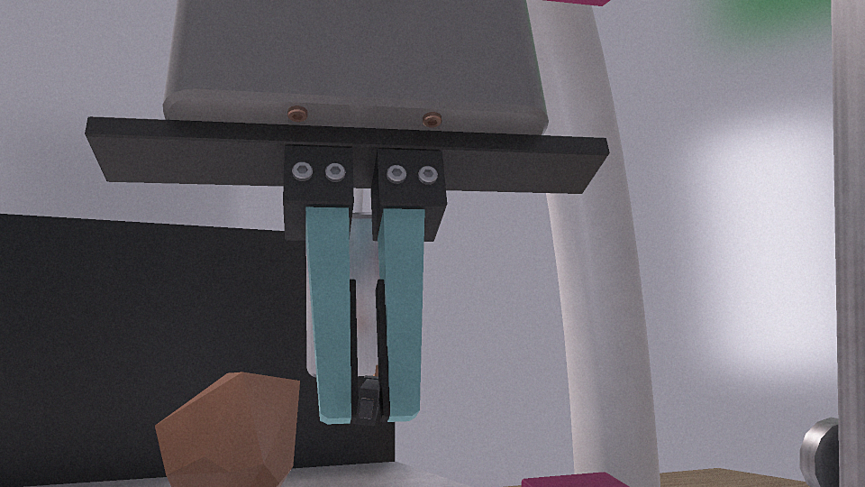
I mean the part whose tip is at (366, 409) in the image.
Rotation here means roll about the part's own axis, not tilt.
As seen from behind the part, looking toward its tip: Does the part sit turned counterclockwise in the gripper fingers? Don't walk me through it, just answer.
Yes
